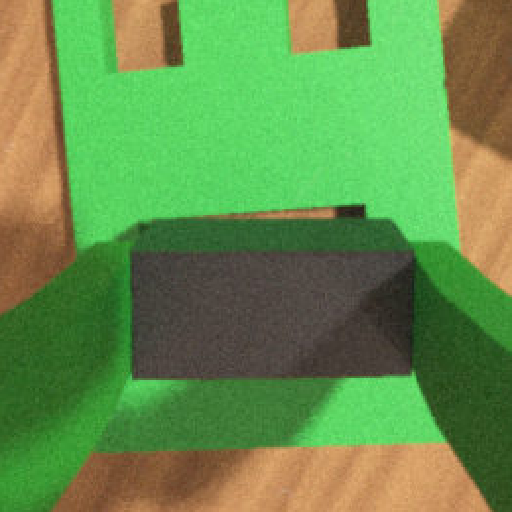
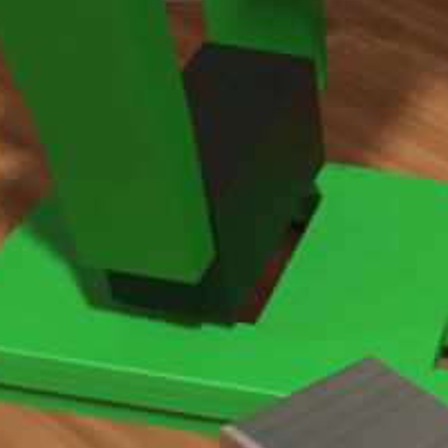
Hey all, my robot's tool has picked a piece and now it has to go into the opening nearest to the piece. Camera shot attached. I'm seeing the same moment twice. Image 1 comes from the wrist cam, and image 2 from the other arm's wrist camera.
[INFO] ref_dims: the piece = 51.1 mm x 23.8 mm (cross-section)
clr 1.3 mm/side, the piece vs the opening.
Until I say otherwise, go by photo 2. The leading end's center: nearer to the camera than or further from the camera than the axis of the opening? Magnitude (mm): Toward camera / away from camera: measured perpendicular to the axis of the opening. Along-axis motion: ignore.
6.1 mm nearer

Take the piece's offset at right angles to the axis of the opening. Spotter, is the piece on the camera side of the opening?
Yes

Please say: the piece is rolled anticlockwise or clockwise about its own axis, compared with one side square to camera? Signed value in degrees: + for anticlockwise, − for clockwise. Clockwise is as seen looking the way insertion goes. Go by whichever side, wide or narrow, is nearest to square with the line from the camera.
-28

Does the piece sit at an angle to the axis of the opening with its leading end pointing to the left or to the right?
right

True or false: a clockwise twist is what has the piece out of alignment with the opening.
True

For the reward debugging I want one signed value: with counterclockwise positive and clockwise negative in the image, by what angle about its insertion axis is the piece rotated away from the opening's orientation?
-6°

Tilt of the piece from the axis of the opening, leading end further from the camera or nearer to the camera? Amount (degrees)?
8 degrees further

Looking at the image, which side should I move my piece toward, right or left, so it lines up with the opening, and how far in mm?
Right, 0.7 mm

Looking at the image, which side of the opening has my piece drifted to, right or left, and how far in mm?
Left, 0.7 mm
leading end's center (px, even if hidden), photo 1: [273, 270]
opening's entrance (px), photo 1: [254, 269]
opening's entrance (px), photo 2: [229, 244]
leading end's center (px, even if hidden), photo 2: [226, 228]
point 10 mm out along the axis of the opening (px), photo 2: [230, 203]
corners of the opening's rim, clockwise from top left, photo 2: [206, 175], [324, 195], [256, 325], [118, 302]
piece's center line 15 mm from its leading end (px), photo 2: [216, 169]
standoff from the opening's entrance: 7.6 mm
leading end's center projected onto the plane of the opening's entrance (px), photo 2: [225, 260]
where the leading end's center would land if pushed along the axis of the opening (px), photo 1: [279, 263]
